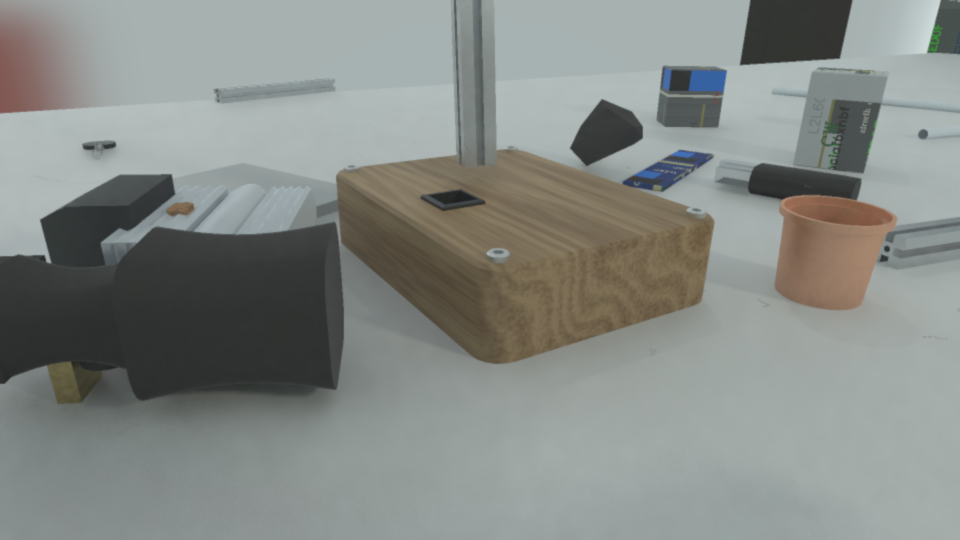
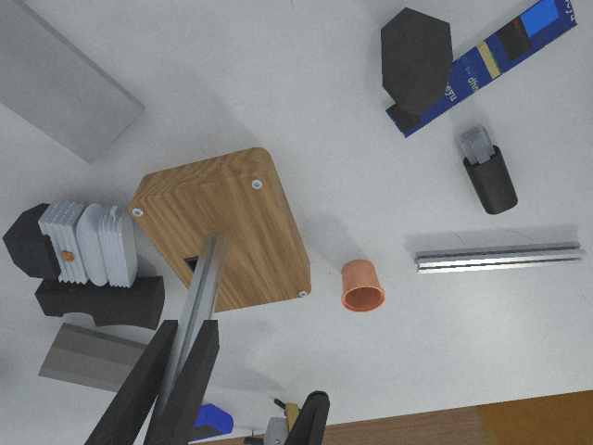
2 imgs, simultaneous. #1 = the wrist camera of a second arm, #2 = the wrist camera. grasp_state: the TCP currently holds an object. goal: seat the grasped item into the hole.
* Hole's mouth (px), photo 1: (452, 197)
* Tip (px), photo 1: (476, 164)
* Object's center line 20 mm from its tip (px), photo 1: (474, 97)
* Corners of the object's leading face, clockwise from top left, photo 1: (456, 163), (487, 160), (496, 165), (464, 168)
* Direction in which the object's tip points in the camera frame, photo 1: [0.03, 0.95, 0.32]
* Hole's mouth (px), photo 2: (199, 265)
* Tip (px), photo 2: (216, 241)
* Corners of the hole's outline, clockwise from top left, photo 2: (187, 261), (204, 258), (212, 269), (195, 273)
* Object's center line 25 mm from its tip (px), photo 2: (207, 276)
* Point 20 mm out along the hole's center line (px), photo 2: (193, 295)
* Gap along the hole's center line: 3.1 mm
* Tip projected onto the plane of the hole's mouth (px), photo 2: (217, 236)
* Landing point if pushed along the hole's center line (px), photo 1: (476, 174)
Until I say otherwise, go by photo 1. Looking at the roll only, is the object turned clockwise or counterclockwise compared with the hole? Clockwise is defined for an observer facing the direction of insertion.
Clockwise
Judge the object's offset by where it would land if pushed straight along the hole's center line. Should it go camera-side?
Yes.
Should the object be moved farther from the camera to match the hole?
No
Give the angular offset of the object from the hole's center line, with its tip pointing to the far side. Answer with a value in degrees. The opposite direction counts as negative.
-4
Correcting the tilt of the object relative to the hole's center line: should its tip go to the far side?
Yes
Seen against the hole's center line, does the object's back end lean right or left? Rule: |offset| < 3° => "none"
none
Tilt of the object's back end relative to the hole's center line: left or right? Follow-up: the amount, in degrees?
2° left
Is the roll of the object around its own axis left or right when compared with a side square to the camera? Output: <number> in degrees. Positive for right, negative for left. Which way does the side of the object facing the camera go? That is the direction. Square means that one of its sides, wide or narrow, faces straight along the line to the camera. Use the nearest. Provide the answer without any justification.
16
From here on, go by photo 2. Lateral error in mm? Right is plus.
6.0 mm
